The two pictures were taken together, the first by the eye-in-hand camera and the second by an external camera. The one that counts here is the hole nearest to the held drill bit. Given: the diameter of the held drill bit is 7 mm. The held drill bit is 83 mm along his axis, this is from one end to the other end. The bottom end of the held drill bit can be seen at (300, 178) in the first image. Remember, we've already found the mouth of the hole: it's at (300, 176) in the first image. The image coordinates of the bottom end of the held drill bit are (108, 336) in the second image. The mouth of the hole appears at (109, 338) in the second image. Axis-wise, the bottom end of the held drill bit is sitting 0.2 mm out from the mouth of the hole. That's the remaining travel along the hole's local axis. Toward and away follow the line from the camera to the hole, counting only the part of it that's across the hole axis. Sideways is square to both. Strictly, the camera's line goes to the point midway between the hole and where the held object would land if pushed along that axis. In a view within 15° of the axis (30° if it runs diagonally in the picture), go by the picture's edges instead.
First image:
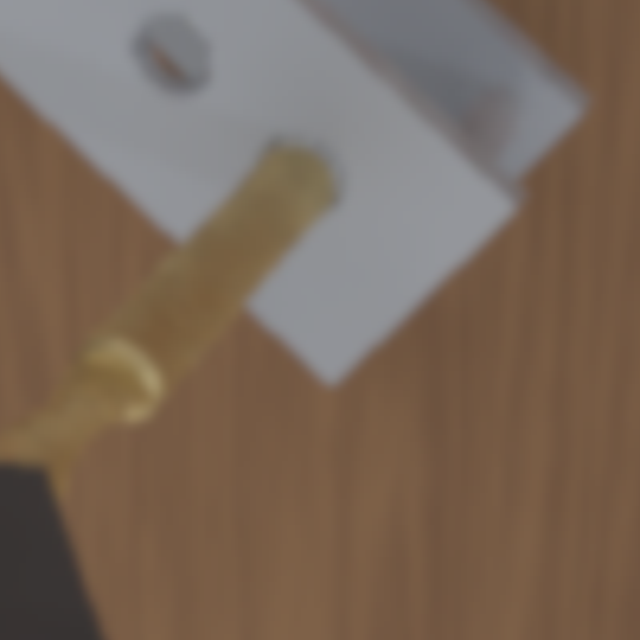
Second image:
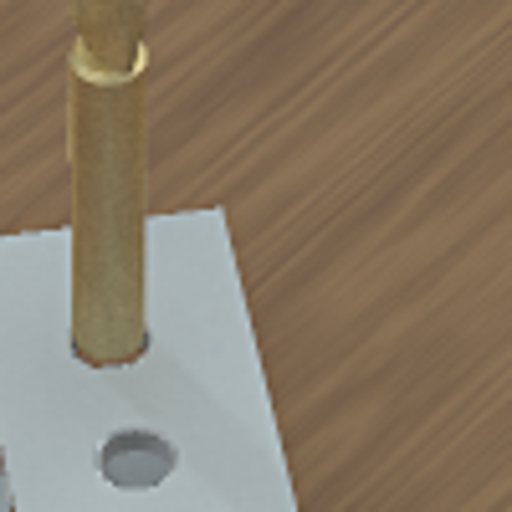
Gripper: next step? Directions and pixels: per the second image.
It's lined up and straight, so push it straight in.
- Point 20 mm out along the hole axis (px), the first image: (206, 278)
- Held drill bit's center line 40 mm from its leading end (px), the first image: (96, 401)
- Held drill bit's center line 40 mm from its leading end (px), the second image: (107, 29)
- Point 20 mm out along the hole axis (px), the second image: (108, 191)
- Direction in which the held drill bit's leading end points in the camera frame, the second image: [0.02, 0.53, 0.85]
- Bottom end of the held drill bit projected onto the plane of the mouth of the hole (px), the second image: (108, 337)
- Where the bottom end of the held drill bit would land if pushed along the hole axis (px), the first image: (301, 177)
